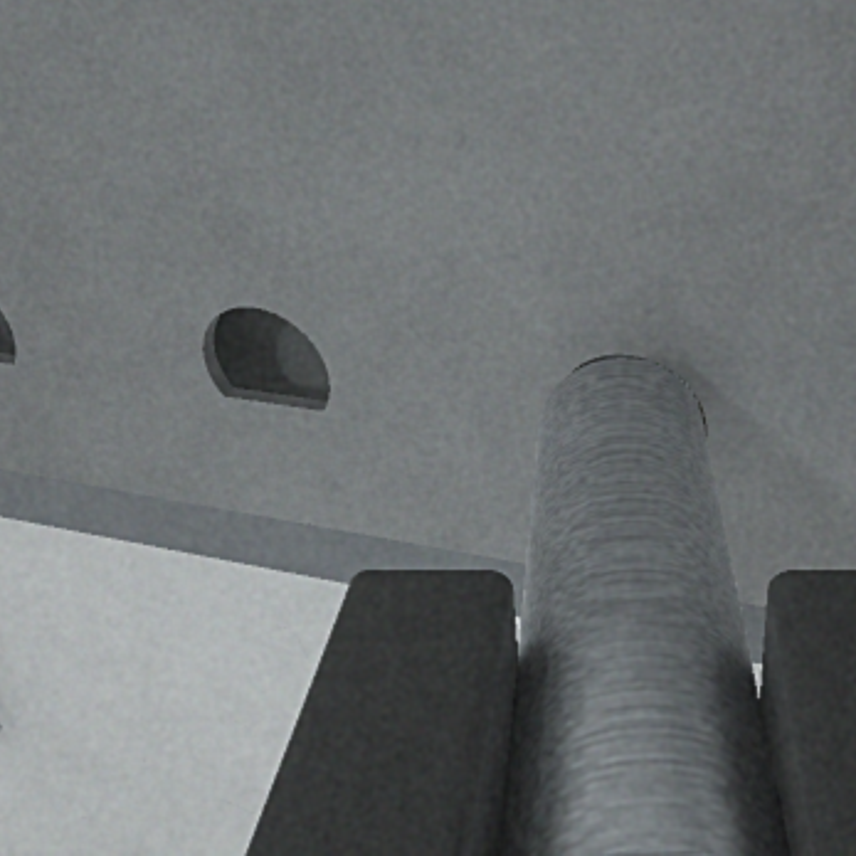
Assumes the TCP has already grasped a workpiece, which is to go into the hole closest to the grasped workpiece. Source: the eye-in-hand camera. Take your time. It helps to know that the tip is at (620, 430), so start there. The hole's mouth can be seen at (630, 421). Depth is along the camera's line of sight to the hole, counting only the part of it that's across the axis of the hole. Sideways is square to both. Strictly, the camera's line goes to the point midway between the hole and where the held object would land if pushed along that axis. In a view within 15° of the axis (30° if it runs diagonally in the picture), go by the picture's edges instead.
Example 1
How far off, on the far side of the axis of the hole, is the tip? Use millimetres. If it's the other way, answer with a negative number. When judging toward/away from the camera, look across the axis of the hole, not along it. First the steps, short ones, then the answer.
Tip at (620, 430), hole at (630, 421)
Gap along the axis ≈ 8.4 mm
Pushed straight in, it lands at (638, 392)
Its miss has a component of 29.1 px closer to the camera
Scale that way ≈ 6.32 px/mm
Offset = 29.1 / 6.32 = 4.6 mm
Final answer: -4.6

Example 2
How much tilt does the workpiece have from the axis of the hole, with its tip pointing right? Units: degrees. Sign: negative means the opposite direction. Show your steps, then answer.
Tip at (620, 430)
50 mm back along its center line: (642, 817)
If it were straight, that would be at (444, 820)
The difference has a component of 177.2 px right
At about 13.99 px/mm, that's 177.2 / 13.99 = 12.7 mm
Its back end leans asin(12.7 / 50) = 15° that way, so its tip points left
Final answer: -15

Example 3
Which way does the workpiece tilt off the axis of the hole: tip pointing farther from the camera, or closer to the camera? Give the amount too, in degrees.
9° farther
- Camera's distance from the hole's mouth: 12.4 cm
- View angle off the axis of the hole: 38°
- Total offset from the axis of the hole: 4.6 mm
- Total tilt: 17°
